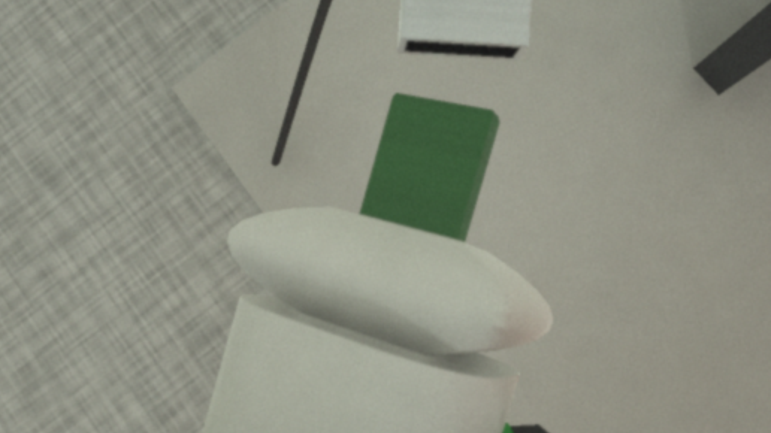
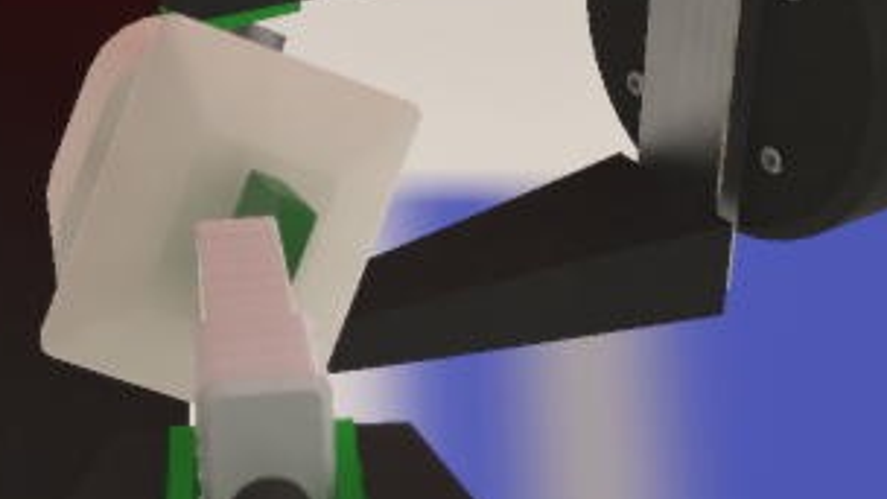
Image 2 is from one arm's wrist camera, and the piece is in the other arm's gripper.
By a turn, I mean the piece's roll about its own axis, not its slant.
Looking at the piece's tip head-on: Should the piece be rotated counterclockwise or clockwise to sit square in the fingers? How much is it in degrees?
27° counterclockwise
